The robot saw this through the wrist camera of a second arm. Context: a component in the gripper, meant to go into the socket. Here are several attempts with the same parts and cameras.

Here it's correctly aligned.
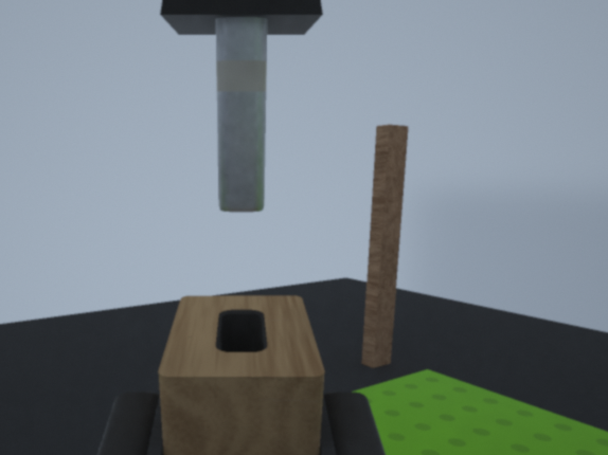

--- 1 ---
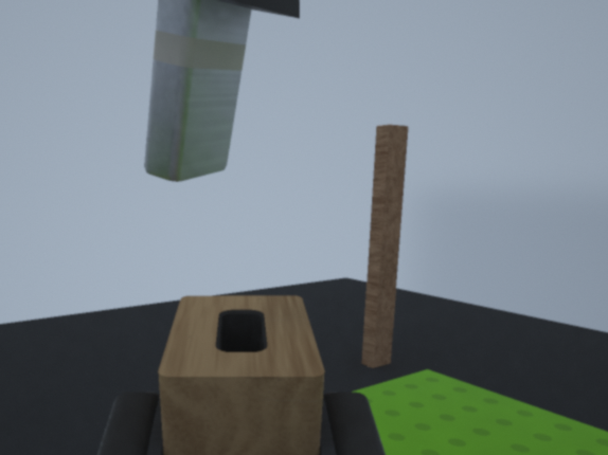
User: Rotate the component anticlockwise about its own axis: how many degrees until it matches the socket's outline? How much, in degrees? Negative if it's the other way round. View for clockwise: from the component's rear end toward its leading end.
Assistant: 28

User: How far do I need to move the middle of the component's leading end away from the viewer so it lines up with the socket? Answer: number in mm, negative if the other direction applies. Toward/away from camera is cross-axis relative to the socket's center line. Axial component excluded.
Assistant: -5.2

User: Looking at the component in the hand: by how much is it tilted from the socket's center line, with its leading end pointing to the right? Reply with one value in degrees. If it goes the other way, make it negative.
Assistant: -10

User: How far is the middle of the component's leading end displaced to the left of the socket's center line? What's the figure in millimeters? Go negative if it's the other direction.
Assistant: 7.3

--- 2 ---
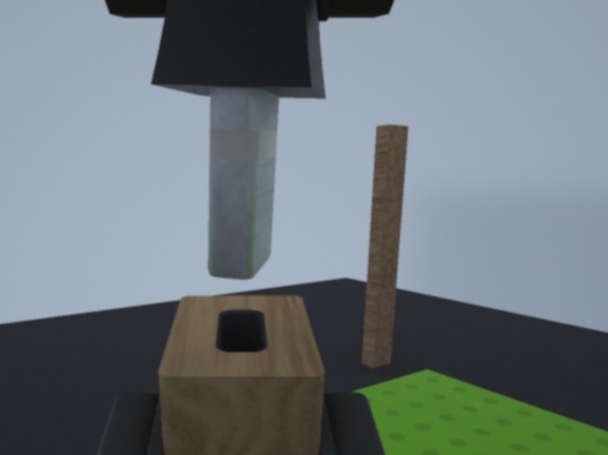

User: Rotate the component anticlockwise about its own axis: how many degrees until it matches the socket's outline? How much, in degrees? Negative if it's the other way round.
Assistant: 13

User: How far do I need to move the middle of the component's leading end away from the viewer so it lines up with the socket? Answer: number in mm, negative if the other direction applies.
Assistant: 5.0

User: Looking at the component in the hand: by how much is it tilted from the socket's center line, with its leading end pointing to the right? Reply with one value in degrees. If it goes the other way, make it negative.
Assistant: -2

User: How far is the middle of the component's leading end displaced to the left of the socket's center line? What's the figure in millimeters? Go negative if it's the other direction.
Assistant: 0.0

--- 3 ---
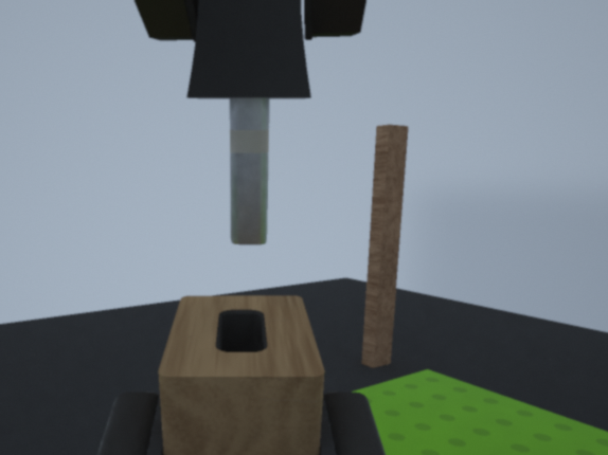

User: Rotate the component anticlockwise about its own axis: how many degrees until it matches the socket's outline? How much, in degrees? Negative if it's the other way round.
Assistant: 3

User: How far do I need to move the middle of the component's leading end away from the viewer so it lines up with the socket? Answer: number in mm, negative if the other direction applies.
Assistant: -14.9

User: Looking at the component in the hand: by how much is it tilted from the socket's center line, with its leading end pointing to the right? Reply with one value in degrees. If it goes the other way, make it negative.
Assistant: 0

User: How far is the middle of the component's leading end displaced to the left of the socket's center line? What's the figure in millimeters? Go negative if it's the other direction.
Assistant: -1.3
